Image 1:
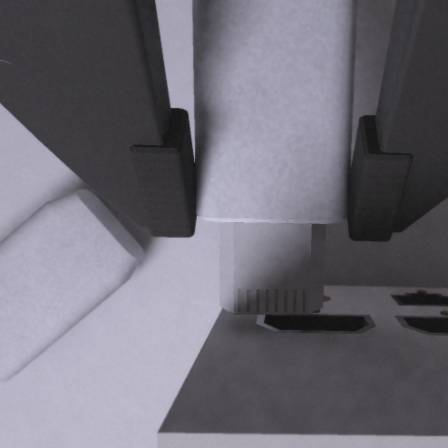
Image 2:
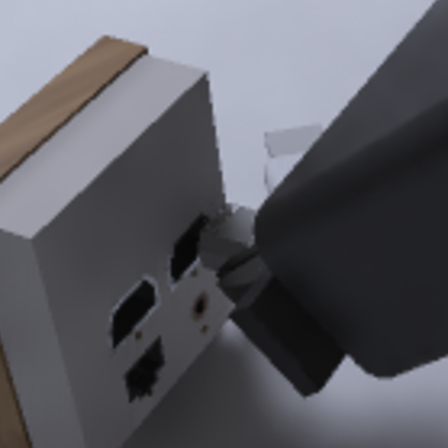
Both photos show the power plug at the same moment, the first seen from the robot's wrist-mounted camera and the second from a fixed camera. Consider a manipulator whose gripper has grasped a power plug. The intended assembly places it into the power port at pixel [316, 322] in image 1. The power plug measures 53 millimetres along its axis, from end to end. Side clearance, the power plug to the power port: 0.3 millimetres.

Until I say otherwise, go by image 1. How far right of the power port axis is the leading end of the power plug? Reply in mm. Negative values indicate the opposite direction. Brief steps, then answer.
Tip at (271, 306), power port at (316, 322)
Gap along the axis ≈ 2.6 mm
Pushed straight in, it lands at (271, 322)
Its miss has a component of 44.6 px left
Scale that way ≈ 6.39 px/mm
Offset = 44.6 / 6.39 = 7.0 mm
Answer: -7.0
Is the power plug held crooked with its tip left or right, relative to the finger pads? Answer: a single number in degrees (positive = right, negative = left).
0
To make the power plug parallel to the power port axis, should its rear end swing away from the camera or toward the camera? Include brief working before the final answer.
If it were straight, the power plug would be seen about 77° from end-on
It's seen about 72° from end-on
Its rear end leans 77 - 72 = 5° toward the camera, so its tip points away from the camera
Answer: Away
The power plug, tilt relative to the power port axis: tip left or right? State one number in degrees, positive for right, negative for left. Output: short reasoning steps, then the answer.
Tip at (271, 306)
30 mm back along its center line: (274, 105)
If it were straight, that would be at (275, 107)
The difference has a component of 0.6 px left
At about 6.92 px/mm, that's 0.6 / 6.92 = 0.1 mm
Its rear end leans asin(0.1 / 30) = 0° that way
Answer: 0
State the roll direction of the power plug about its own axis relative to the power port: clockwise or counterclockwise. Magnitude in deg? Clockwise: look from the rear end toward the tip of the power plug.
2° counterclockwise
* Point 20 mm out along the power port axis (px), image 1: (320, 194)
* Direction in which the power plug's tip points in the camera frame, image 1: [-0.03, 0.97, 0.23]
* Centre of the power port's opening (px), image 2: (190, 248)
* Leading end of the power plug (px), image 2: (216, 231)
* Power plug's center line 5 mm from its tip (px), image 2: (234, 236)
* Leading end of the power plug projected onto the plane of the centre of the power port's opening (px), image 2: (206, 228)
